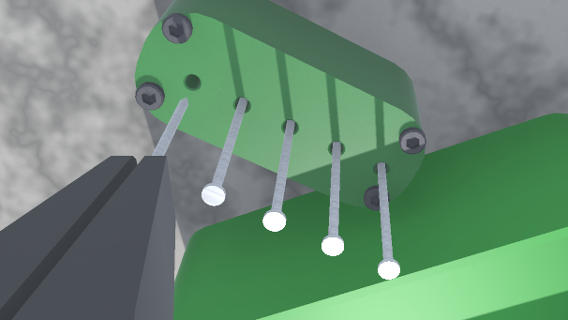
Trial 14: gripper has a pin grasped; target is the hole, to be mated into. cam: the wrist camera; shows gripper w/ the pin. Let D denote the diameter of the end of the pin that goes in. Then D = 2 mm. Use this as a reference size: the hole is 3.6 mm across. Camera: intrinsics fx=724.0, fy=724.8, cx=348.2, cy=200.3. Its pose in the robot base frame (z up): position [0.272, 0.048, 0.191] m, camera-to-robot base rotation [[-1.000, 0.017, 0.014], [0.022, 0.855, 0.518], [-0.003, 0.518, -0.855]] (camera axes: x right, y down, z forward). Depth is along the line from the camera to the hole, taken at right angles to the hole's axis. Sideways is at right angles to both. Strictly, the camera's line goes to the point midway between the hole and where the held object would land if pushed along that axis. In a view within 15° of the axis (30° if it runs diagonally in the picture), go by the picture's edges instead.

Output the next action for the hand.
It's lined up and straight, so slide it straight in.
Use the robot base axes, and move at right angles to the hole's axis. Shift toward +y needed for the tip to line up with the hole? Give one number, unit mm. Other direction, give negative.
0
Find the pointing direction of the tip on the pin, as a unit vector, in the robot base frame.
[0.00, 0.00, -1.00]
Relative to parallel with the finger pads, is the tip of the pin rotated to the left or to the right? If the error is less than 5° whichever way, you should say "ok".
ok
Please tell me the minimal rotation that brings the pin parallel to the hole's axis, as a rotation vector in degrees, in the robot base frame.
[0, 0, 0]
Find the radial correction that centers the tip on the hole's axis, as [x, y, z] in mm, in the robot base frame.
[0.5, 0.0, 0.0]
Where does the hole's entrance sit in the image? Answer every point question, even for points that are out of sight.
(192, 82)
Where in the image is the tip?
(186, 97)
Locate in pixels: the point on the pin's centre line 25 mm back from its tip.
(160, 149)
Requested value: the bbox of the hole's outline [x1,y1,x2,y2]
[184, 74, 200, 89]
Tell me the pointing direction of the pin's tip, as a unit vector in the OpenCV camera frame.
[0.01, -0.52, 0.86]
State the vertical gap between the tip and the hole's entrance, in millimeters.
9 mm
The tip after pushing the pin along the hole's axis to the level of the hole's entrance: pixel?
(194, 82)
